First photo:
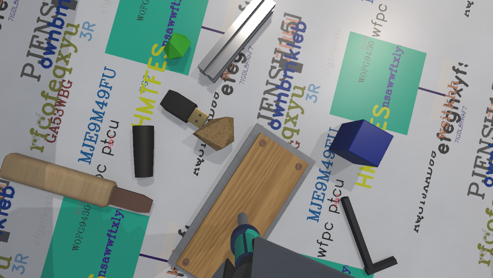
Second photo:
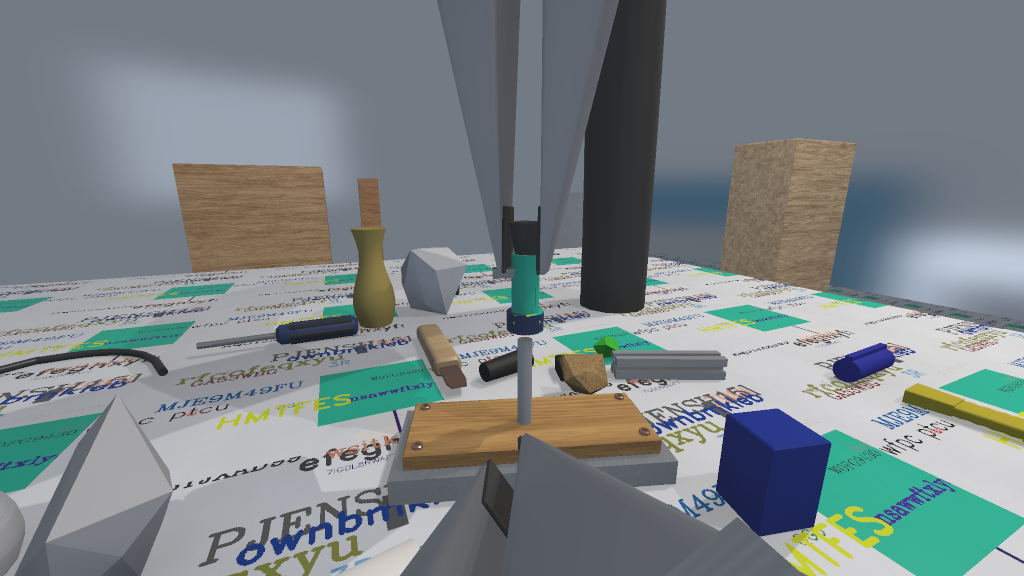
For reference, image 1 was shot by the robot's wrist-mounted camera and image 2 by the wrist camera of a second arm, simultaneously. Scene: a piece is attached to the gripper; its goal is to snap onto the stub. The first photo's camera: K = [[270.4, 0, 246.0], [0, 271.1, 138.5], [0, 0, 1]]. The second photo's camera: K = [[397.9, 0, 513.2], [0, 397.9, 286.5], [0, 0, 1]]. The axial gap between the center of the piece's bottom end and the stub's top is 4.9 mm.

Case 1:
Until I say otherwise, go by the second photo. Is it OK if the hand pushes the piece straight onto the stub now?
Yes. It's lined up and straight, so slide it straight on.
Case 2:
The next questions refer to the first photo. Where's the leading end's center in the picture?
(245, 238)
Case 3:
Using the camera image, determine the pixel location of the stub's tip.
(245, 235)
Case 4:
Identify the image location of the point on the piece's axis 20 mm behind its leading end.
(247, 253)
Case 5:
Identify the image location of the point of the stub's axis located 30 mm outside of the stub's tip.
(247, 257)
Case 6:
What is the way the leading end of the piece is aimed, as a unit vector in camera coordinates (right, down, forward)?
[-0.05, 0.03, 1.00]
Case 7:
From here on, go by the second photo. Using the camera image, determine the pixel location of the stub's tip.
(525, 339)
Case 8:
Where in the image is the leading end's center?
(525, 329)
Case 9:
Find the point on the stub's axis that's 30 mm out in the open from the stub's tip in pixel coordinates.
(525, 274)
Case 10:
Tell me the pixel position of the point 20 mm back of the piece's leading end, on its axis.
(525, 285)
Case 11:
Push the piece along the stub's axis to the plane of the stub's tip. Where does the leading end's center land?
(524, 339)
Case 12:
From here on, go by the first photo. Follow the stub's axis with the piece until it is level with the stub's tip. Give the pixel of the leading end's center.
(245, 236)
